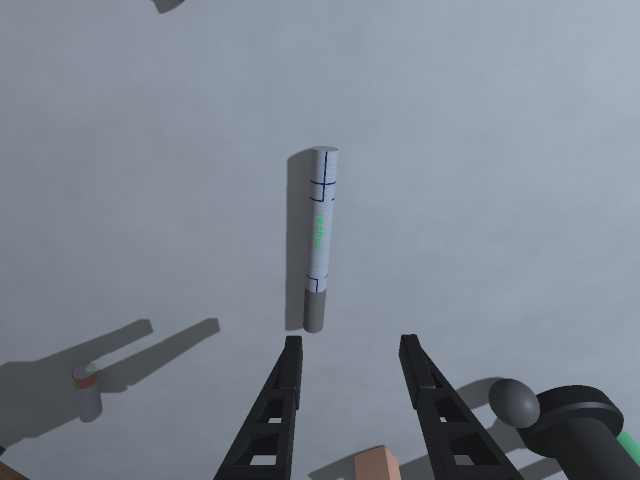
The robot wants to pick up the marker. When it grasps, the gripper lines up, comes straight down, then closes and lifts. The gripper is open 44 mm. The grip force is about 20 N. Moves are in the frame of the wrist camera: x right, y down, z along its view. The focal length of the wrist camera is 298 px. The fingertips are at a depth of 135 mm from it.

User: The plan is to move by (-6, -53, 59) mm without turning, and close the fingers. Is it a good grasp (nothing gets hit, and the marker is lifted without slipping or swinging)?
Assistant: No
